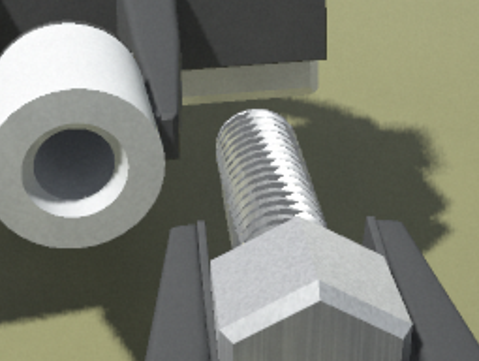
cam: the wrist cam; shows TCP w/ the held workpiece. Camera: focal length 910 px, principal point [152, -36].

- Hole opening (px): [75, 171]
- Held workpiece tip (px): [255, 143]
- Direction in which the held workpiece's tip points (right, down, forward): [-0.02, -0.31, 0.95]
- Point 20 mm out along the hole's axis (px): [84, 251]
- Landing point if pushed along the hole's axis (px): [244, 120]
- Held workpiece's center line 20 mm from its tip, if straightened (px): [294, 223]

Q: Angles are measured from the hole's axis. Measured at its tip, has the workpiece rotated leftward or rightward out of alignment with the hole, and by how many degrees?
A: Rightward, 7°

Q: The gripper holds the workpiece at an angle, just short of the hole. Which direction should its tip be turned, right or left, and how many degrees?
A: Left, 7 degrees

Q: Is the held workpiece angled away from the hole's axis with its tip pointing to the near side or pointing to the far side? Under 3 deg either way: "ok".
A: ok

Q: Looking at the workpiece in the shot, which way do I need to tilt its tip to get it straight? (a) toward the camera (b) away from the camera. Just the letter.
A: a
